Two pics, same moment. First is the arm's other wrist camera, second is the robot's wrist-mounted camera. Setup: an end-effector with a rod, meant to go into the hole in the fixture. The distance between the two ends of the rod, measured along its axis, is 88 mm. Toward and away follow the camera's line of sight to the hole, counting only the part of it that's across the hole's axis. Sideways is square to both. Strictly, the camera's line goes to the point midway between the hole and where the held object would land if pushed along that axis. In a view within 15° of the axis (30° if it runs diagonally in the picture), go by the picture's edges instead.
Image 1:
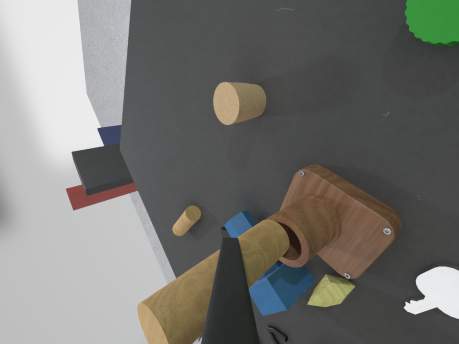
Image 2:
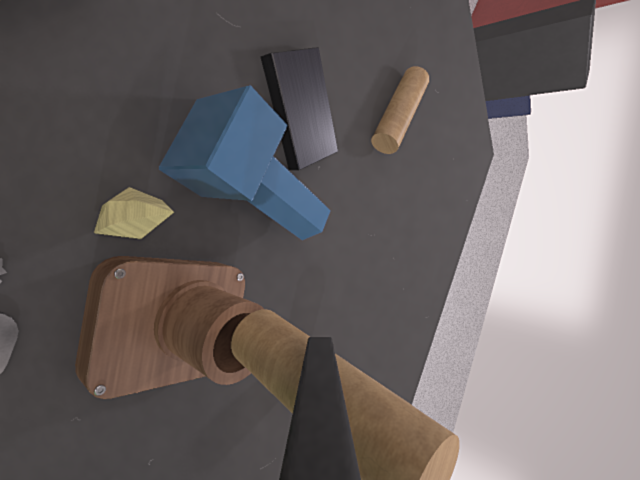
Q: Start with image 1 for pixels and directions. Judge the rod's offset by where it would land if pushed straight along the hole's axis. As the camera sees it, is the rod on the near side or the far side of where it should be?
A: the far side

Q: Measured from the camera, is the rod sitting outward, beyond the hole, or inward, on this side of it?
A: Outward

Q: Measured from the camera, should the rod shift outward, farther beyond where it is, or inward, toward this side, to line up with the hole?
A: Inward

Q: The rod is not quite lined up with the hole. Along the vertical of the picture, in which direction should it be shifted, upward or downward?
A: Downward

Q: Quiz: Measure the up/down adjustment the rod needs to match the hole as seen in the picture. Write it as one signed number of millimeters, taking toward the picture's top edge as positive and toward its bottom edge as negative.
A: -6.1 mm

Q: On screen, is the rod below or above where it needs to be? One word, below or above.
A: above

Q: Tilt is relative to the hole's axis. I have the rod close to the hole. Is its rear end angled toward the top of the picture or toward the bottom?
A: Bottom

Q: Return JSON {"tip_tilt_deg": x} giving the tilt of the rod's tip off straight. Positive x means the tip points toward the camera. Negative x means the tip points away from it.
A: {"tip_tilt_deg": -9}

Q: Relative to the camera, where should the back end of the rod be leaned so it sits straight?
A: Away from the camera
